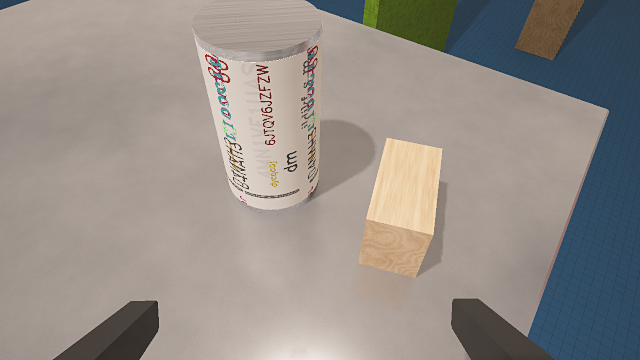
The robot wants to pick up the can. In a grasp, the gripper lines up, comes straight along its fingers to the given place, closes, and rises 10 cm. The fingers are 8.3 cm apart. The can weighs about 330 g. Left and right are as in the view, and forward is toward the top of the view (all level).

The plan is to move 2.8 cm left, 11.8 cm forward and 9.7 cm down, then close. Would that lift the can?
No.

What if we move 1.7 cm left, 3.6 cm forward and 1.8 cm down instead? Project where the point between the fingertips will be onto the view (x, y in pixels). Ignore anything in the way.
(265, 240)

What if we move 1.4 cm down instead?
(306, 331)

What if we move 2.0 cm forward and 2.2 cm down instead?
(308, 285)

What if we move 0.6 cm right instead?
(327, 313)

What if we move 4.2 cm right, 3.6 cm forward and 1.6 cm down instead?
(420, 240)

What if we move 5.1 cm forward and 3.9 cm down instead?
(309, 238)

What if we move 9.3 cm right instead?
(632, 315)

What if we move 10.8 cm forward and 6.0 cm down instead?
(311, 175)
